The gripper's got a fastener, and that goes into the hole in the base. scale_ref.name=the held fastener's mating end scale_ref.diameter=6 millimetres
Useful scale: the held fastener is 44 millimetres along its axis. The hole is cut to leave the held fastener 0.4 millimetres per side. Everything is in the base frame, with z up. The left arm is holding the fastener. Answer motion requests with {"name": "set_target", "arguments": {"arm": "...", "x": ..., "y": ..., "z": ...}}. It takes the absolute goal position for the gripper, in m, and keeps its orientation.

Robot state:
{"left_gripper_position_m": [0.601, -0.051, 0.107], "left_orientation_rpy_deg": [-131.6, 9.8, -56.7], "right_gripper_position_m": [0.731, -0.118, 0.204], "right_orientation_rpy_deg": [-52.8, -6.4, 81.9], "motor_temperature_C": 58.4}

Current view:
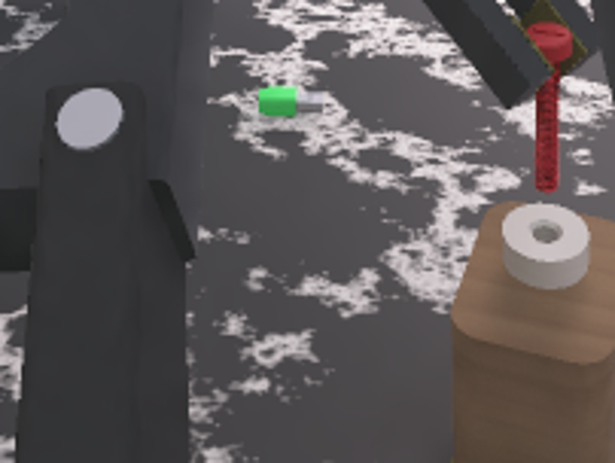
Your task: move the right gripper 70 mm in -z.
{"name": "set_target", "arguments": {"arm": "right", "x": 0.731, "y": -0.118, "z": 0.134}}
